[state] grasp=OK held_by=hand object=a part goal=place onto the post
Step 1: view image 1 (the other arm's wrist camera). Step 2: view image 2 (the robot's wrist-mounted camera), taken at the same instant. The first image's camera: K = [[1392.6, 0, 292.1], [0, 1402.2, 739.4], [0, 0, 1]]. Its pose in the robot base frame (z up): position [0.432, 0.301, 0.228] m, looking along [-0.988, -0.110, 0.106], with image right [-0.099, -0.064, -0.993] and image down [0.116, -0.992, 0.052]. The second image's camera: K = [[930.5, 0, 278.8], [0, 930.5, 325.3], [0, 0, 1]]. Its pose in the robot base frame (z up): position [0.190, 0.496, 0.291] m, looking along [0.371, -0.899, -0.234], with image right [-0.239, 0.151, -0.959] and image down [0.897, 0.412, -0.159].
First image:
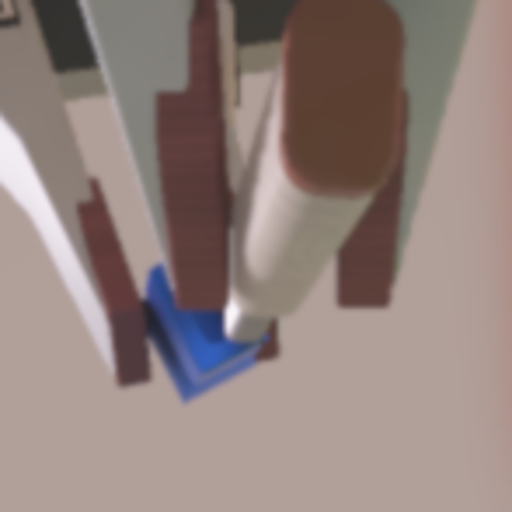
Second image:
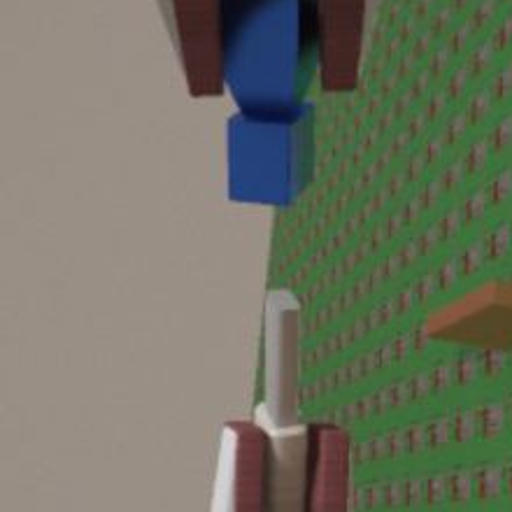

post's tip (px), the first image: (245, 302)
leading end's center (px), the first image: (207, 305)
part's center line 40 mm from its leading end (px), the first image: (189, 346)
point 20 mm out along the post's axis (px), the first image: (231, 331)
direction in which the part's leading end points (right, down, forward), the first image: [0.14, 0.13, -0.98]
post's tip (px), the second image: (282, 299)
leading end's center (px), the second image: (272, 190)
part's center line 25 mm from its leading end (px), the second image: (272, 41)
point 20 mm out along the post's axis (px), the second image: (284, 196)
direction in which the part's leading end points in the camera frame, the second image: [-0.01, 0.90, 0.44]
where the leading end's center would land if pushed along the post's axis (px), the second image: (270, 309)
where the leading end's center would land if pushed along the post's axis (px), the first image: (220, 268)
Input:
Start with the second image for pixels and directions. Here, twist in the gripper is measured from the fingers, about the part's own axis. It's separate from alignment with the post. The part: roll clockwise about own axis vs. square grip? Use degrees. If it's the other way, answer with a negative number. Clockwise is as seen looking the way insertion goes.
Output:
+17
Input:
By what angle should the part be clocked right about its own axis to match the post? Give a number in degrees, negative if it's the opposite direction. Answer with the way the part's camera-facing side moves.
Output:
+31
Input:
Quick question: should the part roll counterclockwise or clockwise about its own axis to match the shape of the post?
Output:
counterclockwise
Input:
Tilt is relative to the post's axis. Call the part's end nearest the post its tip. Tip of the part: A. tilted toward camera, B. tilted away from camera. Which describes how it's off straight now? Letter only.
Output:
B
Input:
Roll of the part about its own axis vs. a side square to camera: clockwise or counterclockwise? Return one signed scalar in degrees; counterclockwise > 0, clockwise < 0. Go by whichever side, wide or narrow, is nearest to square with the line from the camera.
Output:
-16
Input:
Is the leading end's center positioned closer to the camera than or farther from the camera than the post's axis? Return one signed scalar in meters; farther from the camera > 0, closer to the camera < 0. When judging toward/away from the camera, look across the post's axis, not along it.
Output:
-0.0046
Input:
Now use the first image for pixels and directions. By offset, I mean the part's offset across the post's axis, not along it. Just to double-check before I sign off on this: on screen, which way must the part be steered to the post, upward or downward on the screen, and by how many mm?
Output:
Downward, 4.0 mm
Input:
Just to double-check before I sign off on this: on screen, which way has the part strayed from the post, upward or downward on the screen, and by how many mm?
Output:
Upward, 4.0 mm
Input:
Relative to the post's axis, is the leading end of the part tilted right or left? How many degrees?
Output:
right, 1°
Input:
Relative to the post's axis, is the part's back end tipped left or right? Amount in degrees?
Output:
left, 1°
